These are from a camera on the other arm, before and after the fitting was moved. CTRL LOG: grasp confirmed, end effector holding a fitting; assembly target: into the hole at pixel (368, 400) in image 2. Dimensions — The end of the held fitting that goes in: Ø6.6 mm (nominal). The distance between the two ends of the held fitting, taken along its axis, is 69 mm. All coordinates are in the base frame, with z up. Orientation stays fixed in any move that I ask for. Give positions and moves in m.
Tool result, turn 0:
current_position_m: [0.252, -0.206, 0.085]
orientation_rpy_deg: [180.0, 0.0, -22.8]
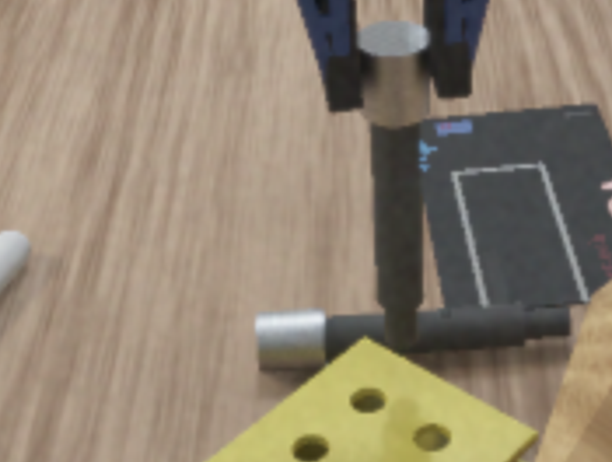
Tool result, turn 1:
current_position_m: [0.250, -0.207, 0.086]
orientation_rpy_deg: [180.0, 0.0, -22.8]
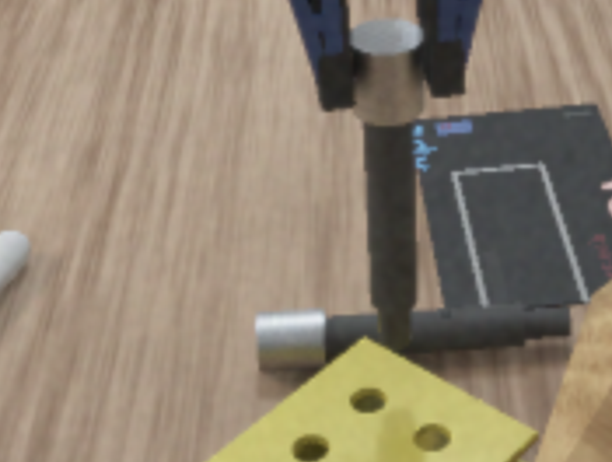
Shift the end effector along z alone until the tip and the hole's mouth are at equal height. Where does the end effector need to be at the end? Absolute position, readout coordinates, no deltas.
[0.250, -0.207, 0.072]
